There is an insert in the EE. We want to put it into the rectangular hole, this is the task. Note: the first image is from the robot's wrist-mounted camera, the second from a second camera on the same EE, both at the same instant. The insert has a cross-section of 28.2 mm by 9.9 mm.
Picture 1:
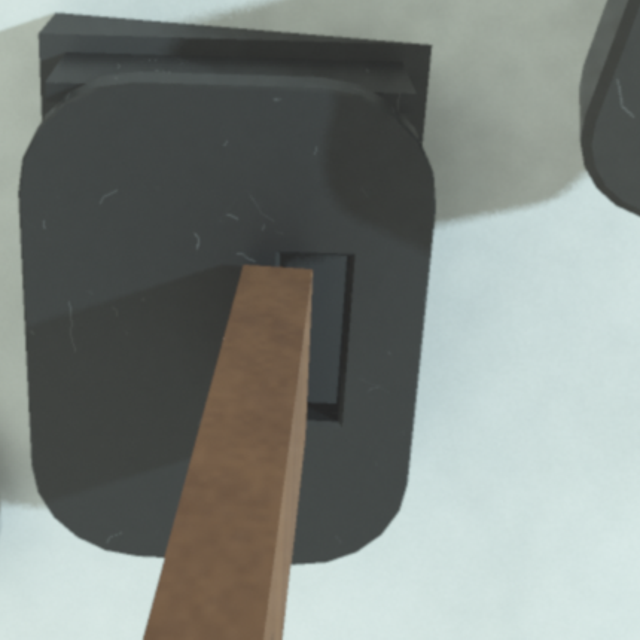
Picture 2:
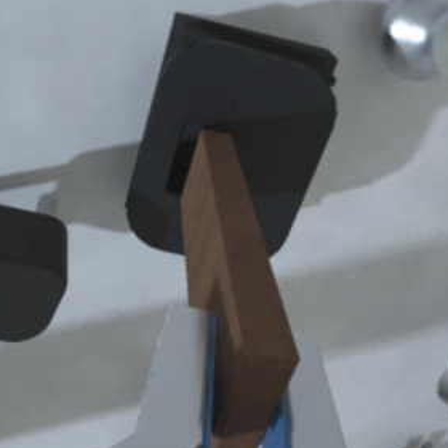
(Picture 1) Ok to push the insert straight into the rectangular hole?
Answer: Not yet. Swing the insert's back end 5° right, pivoting on its tip. Shift the insert 5.2 mm right. Then guide it straight in.
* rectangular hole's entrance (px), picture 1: [310, 342]
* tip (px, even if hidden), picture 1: [275, 349]
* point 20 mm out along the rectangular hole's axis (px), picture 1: [315, 415]
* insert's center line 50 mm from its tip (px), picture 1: [235, 576]
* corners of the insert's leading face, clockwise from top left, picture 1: [252, 269], [304, 273], [298, 424], [249, 420]
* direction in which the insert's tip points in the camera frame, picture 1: [0.16, -0.36, 0.92]
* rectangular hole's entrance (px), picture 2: [189, 161]
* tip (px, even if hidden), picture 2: [204, 166]
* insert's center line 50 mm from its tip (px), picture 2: [222, 269]
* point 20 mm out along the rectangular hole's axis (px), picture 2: [188, 192]
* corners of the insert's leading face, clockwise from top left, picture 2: [203, 131], [225, 135], [205, 199], [184, 196]
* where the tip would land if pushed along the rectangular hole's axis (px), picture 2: [204, 163]
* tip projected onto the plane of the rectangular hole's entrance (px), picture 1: [275, 342]
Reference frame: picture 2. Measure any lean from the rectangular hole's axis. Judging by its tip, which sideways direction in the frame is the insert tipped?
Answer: Left
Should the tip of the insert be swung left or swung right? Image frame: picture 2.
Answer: It should be swung right.
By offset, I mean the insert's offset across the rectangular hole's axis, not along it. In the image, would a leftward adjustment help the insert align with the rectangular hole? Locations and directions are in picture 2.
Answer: Yes
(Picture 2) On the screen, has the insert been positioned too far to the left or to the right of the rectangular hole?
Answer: It has been positioned too far to the right.
